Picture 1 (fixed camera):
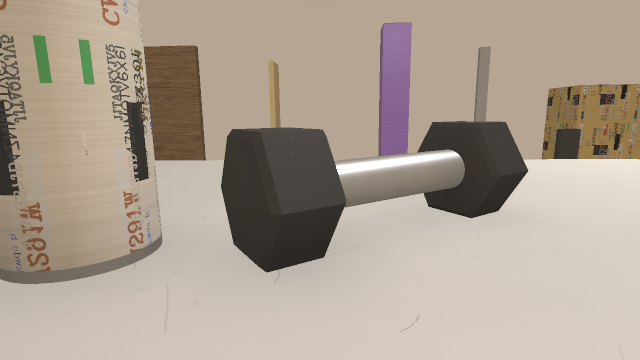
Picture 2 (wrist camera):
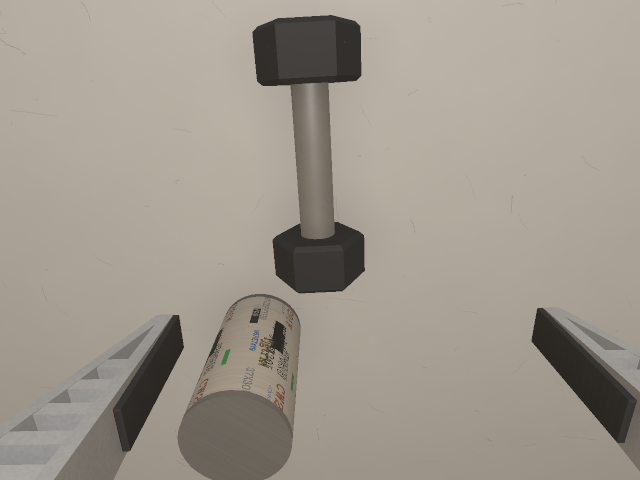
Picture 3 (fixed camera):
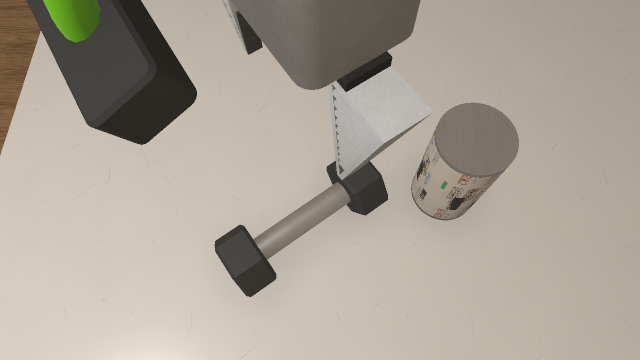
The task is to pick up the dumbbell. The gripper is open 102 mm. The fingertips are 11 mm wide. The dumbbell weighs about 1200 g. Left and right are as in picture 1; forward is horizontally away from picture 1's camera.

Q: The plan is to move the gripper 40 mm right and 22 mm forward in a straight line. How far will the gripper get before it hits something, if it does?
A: All the way
